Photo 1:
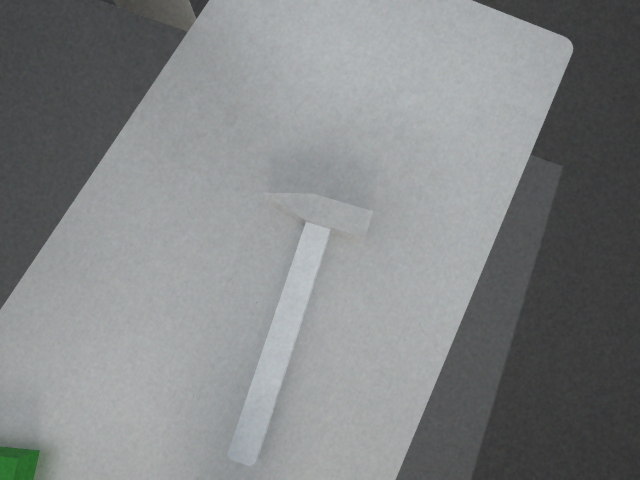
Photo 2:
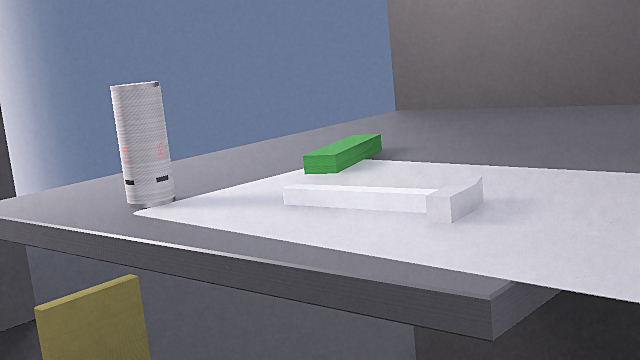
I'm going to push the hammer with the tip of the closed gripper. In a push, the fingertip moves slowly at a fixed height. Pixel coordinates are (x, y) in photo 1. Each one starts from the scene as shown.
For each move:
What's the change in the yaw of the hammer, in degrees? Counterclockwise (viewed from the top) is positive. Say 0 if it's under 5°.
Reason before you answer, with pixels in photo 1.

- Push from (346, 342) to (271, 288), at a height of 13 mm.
Center of mass: (321, 229)
Looking along the push, its line passes 62 mm left of the center of mass.
Pushing on the left turns it clockwise.
Answer: -31

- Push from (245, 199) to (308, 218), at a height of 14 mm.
Center of mass: (321, 229)
Looking along the push, its line passes 5 mm left of the center of mass.
Pushing on the left turns it clockwise.
Answer: -19

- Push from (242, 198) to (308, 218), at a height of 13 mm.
Center of mass: (321, 229)
Looking along the push, its line passes 6 mm left of the center of mass.
Pushing on the left turns it clockwise.
Answer: -20
